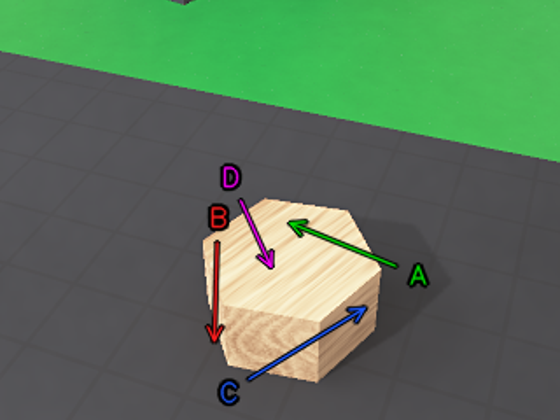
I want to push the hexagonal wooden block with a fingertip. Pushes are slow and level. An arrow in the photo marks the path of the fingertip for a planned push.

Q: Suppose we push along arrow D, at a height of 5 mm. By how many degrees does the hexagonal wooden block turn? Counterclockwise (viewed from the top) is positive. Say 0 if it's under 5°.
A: 0
